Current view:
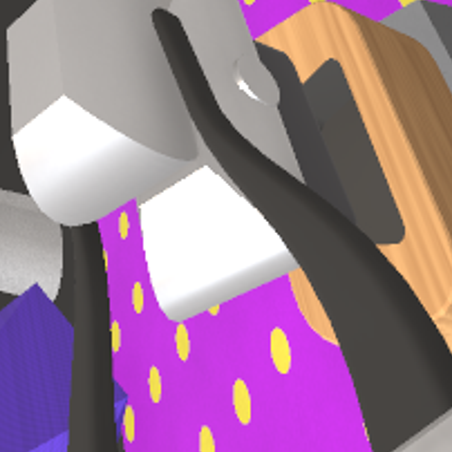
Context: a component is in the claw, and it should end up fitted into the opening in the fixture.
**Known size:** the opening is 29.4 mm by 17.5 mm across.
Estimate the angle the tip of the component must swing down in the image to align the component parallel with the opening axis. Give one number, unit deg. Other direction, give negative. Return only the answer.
+1
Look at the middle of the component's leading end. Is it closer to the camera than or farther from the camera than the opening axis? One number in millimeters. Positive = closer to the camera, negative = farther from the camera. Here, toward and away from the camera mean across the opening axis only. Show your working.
Tip at [286, 154], opening at [330, 156]
Gap along the axis ≈ 10.7 mm
Pushed straight in, it lands at [336, 174]
Its miss has a component of 8.2 px closer to the camera
Scale that way ≈ 5.2 px/mm
Offset = 8.2 / 5.2 = 1.6 mm
Answer: +1.6
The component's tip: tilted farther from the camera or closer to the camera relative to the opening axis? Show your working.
If it were straight, the component would be seen about 46° from end-on
It's seen about 44° from end-on
Its tail end leans 46 - 44 = 2° closer to the camera, so its tip points farther from the camera
Answer: Farther
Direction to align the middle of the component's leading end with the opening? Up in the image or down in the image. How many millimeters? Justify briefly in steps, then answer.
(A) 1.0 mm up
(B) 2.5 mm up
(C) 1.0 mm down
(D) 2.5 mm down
Tip at [286, 154], opening at [330, 156]
Gap along the axis ≈ 10.7 mm
Pushed straight in, it lands at [336, 174]
Its miss has a component of 15.5 px down in the image
Scale that way ≈ 6.31 px/mm
Offset = 15.5 / 6.31 = 2.5 mm
Answer: B
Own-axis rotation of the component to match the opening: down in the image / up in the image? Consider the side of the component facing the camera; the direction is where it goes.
Down
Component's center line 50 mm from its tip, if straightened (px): [35, 50]
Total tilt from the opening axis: 2°
